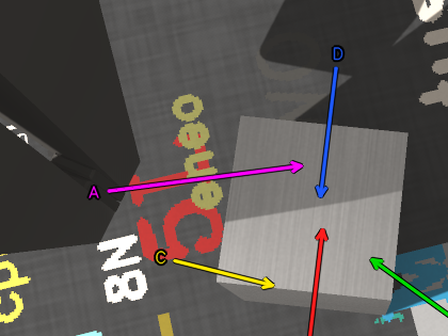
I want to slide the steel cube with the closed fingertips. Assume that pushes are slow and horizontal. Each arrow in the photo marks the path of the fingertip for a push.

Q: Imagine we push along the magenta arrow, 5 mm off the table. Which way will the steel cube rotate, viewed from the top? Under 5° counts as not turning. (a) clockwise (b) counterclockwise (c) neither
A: a
